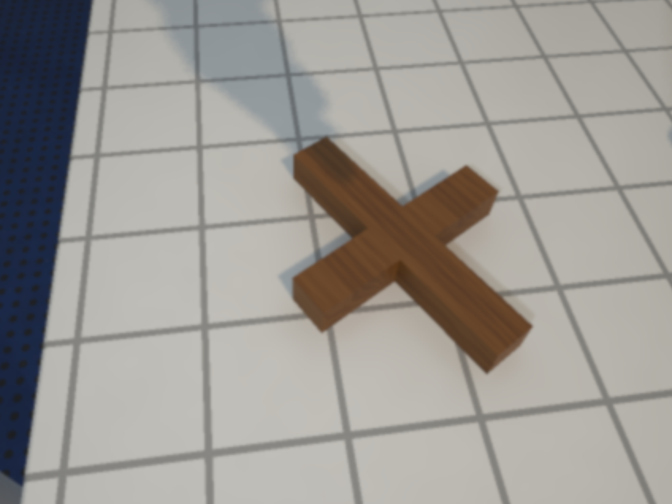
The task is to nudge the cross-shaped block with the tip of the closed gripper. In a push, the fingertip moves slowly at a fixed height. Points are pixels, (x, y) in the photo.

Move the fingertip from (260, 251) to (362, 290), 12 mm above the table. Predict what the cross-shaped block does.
It slides, and turns counterclockwise by about 20° (seen from above).
